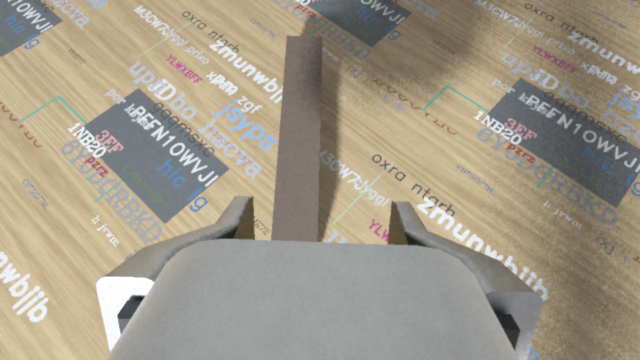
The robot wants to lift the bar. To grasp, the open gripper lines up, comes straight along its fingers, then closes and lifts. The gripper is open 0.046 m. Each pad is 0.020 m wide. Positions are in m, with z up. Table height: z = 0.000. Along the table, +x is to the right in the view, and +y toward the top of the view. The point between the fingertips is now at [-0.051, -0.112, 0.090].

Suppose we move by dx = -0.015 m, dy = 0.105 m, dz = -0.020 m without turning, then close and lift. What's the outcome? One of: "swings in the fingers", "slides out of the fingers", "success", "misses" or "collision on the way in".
misses

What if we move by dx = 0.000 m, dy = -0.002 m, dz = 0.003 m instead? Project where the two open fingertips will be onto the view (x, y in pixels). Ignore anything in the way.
[252, 225] and [390, 230]

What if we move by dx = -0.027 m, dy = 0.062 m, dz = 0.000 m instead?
[200, 81] and [312, 85]
